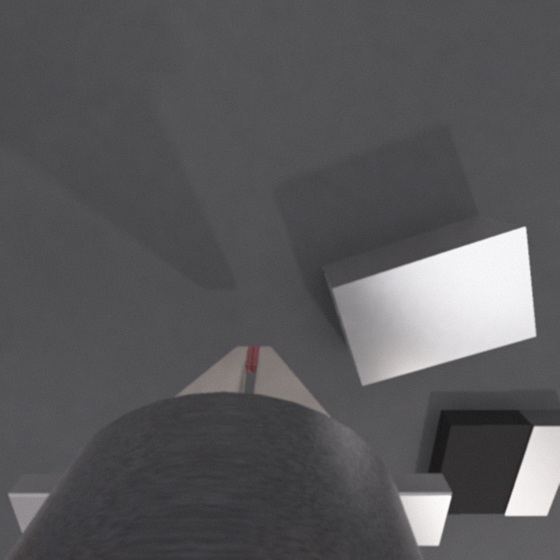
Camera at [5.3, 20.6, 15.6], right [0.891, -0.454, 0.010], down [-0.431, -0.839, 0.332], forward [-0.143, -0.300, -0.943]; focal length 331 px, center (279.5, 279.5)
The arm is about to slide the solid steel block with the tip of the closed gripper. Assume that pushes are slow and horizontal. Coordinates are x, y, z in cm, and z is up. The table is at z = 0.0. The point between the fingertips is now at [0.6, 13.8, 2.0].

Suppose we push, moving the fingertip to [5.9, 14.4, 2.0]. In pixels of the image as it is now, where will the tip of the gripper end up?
[354, 290]

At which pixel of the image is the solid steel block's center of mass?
[421, 298]

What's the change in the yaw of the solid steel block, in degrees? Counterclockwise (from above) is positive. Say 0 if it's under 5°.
-14
